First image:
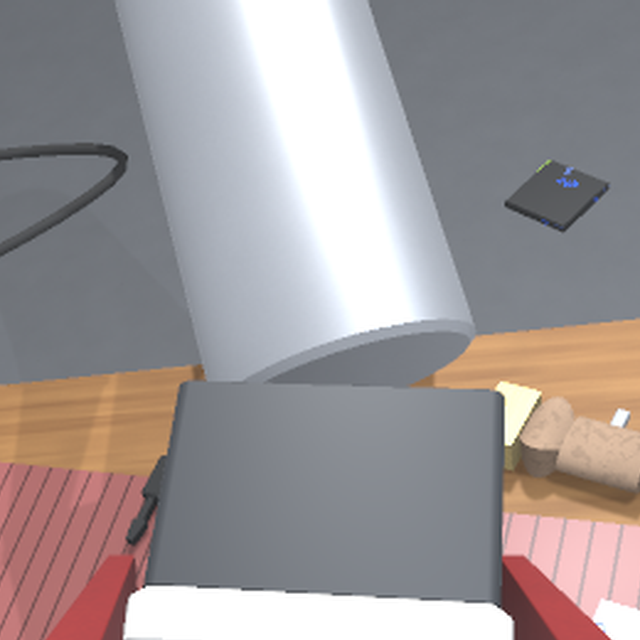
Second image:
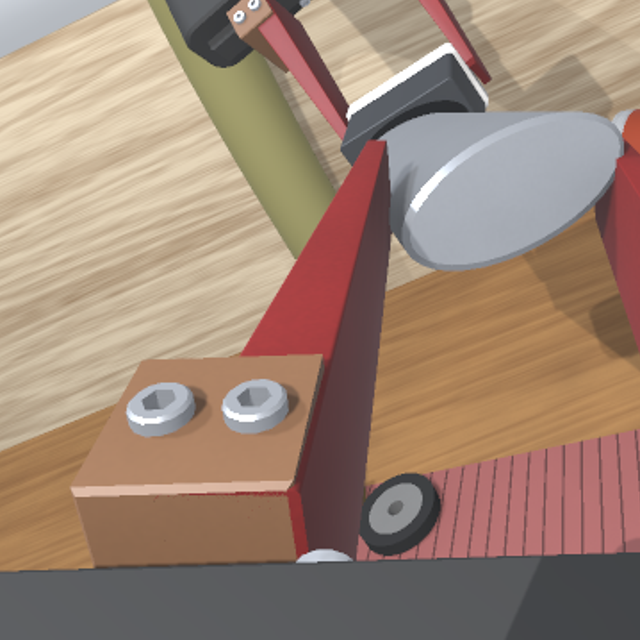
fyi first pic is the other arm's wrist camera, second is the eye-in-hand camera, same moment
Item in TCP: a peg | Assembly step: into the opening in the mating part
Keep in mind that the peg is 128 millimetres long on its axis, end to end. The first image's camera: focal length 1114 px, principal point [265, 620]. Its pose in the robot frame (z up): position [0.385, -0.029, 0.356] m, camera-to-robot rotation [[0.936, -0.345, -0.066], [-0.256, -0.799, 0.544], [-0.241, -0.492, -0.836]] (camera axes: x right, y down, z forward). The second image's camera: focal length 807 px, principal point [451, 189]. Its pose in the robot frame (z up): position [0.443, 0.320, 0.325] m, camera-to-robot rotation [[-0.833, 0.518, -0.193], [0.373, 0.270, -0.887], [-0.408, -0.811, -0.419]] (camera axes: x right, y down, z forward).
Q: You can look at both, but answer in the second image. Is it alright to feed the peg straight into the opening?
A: No. Tilt the peg's tail end 8° left and 20° away from the camera, pivoting on its leading end. Turn it 8° counterclockwise, as seen from its tail end. Then push it straight in.
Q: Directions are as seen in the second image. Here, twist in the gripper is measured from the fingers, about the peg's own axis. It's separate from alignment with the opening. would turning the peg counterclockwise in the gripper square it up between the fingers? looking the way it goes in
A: no
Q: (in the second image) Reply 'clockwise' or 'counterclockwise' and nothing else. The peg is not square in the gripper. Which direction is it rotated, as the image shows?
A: counterclockwise
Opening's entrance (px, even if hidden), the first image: [341, 436]
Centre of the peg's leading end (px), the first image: [345, 380]
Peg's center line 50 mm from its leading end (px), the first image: [269, 113]
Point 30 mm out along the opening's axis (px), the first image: [357, 278]
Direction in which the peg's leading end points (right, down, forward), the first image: [0.22, 0.93, -0.30]
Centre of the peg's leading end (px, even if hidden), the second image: [413, 153]
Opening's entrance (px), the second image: [414, 142]
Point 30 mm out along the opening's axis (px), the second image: [410, 178]
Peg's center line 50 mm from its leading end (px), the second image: [439, 162]
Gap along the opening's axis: 10 mm
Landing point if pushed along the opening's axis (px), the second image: [415, 141]
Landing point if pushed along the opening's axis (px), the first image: [339, 435]
